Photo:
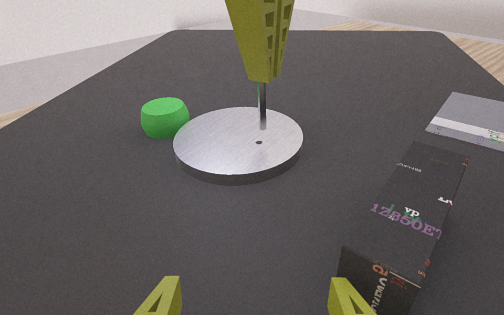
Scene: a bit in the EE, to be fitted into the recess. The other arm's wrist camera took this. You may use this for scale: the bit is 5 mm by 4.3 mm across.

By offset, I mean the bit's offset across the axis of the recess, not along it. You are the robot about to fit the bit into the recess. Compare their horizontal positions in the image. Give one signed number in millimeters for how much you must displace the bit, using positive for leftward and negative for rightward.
+3 mm
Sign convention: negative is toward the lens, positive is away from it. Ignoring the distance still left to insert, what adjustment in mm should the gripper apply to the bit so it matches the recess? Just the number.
2
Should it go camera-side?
No.
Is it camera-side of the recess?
Yes.
